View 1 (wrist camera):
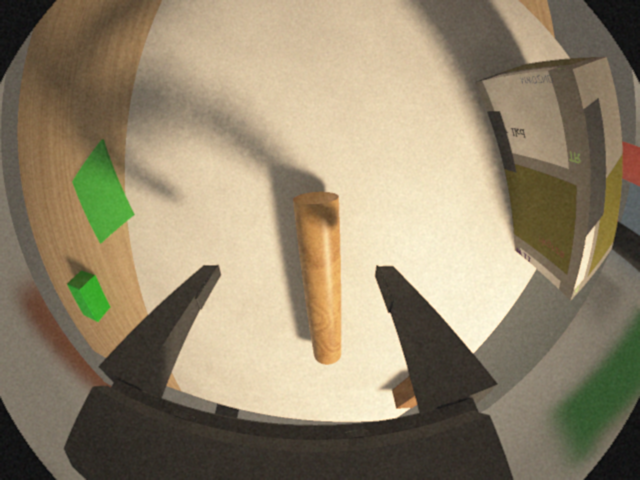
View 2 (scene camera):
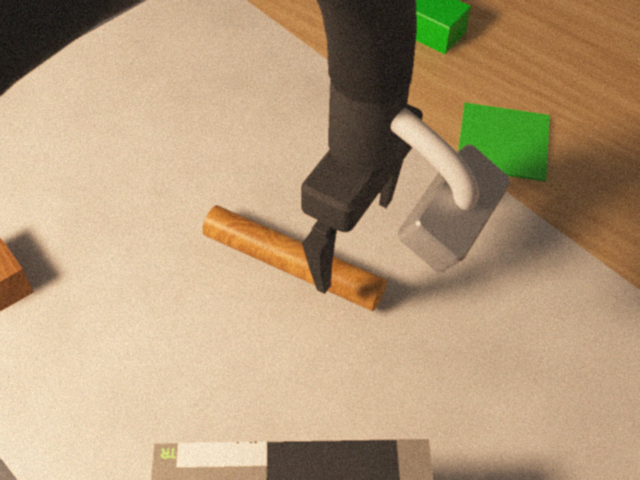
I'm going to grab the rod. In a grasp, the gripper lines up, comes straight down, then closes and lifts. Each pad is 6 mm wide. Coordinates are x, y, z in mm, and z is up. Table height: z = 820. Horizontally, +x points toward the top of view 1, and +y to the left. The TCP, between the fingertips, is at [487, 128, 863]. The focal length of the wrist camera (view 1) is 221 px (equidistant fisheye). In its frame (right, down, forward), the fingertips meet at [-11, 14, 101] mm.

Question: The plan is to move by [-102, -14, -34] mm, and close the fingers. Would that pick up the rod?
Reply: Yes.

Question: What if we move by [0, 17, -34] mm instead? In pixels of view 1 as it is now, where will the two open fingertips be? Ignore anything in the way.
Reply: [216, 239] and [335, 239]

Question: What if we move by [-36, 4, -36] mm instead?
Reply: [244, 282] and [351, 283]

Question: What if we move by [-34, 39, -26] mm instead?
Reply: [196, 287] and [299, 291]

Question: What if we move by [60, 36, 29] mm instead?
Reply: [91, 171] and [279, 133]

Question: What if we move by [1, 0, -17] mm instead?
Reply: [230, 250] and [368, 250]

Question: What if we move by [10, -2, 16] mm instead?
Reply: [205, 269] and [391, 271]
